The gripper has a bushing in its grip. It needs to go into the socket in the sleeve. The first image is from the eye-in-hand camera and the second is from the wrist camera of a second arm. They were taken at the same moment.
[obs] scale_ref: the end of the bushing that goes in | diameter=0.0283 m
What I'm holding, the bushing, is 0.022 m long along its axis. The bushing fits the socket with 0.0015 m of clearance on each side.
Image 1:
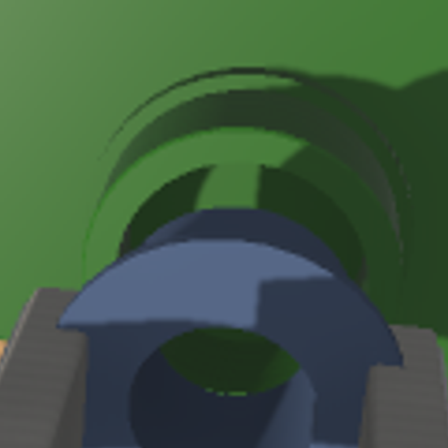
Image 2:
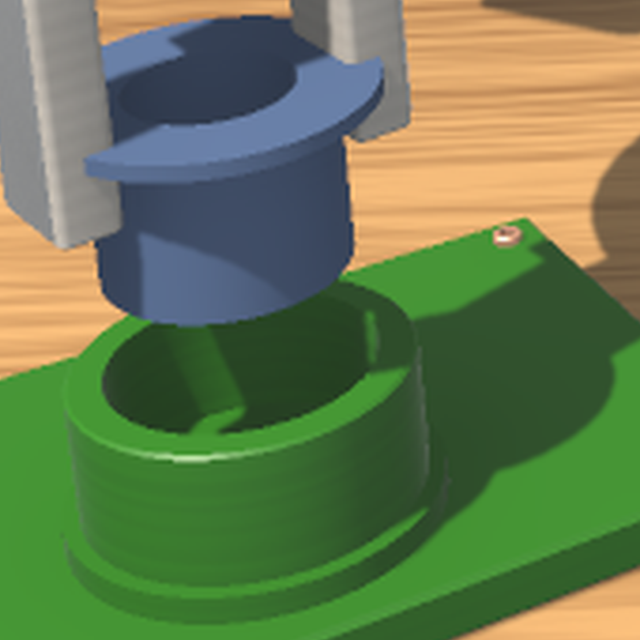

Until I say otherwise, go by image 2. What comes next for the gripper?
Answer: It's lined up and straight, so guide it straight in.
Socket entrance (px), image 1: [240, 281]
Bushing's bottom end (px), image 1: [235, 320]
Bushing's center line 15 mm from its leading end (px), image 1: [226, 382]
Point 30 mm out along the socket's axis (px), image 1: [223, 397]
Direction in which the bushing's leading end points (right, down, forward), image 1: [0.09, -0.36, 0.93]
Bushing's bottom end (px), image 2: [228, 260]
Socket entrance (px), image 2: [242, 359]
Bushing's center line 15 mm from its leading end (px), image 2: [214, 139]
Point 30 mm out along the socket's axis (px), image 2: [213, 120]
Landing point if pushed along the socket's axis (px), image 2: [239, 357]
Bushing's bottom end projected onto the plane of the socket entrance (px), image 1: [241, 277]
